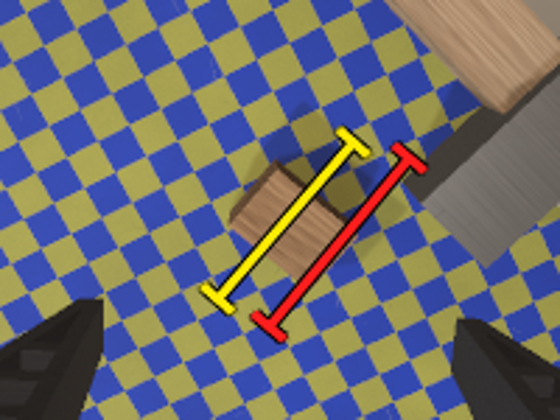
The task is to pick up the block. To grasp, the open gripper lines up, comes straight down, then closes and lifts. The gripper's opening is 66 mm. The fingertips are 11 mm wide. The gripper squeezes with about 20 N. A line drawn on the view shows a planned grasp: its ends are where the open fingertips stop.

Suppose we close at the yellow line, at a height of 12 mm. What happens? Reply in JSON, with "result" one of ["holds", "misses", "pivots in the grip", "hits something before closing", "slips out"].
{"result": "holds"}
